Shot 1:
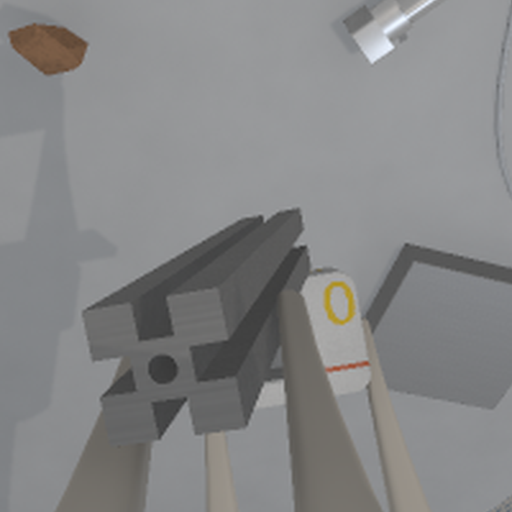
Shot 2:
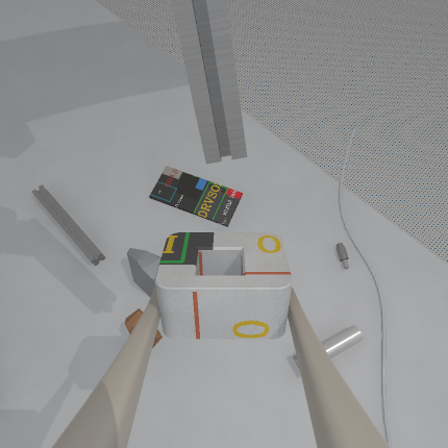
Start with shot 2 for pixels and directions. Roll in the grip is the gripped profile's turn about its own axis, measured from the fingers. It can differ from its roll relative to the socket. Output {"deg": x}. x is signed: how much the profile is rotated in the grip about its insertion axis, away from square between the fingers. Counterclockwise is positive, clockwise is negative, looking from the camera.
{"deg": 11}
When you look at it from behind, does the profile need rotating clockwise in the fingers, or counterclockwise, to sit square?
clockwise
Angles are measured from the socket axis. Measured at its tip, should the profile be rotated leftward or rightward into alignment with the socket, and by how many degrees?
Leftward, 9°
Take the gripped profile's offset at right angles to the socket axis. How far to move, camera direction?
31.4 mm toward the camera.
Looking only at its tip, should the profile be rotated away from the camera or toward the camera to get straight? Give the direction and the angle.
Toward the camera, 3°
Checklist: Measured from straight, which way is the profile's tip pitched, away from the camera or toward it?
The tip is pitched 3° away from the camera.
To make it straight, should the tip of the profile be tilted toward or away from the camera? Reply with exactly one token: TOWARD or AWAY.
TOWARD
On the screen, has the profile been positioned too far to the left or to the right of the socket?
It has been positioned too far to the right.
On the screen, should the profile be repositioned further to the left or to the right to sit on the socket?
It should be repositioned further to the left.
